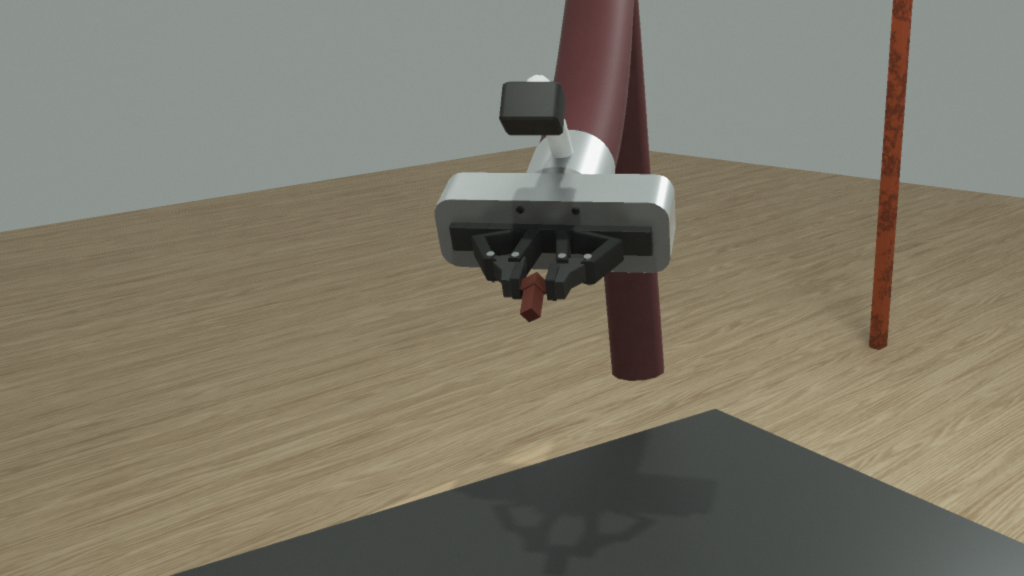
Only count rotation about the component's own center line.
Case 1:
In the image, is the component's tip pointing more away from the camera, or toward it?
toward
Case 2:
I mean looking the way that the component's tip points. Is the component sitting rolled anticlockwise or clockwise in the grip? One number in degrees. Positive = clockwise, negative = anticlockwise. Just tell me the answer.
31
